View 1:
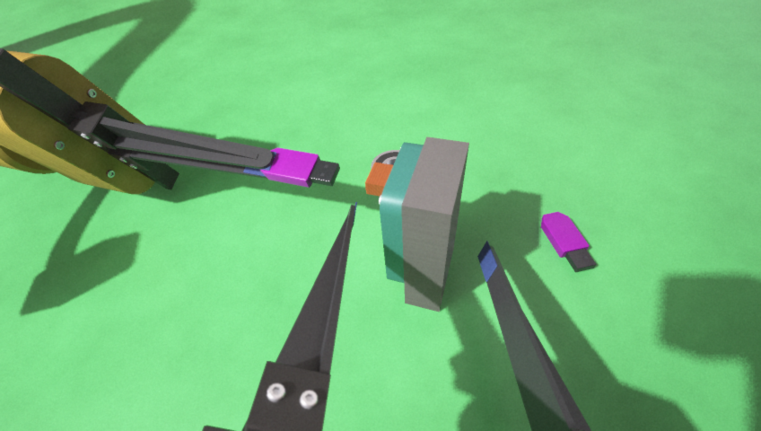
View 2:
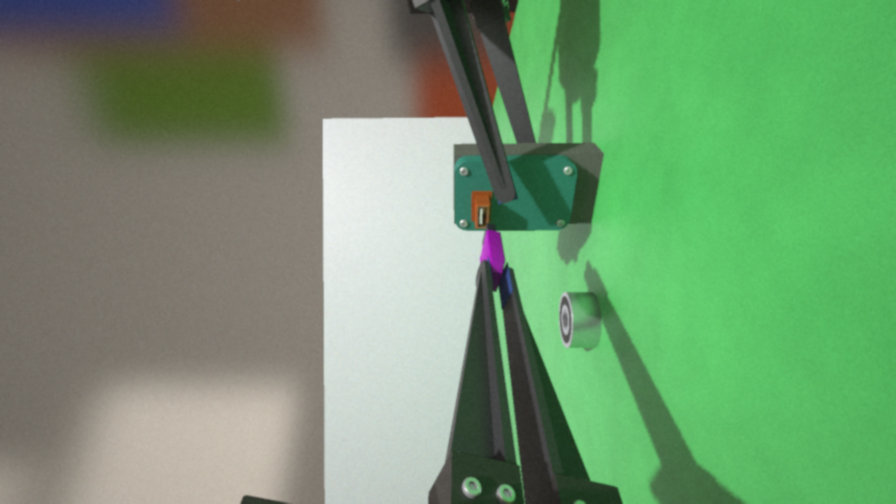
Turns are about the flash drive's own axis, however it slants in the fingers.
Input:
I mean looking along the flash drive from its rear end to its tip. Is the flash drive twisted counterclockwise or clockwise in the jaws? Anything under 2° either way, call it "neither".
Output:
counterclockwise
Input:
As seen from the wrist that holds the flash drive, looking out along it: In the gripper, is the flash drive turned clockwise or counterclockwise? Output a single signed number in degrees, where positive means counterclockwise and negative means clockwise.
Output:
8
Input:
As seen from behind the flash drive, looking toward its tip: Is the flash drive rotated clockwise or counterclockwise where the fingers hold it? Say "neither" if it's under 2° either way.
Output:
counterclockwise
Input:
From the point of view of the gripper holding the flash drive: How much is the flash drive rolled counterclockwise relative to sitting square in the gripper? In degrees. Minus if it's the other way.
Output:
8
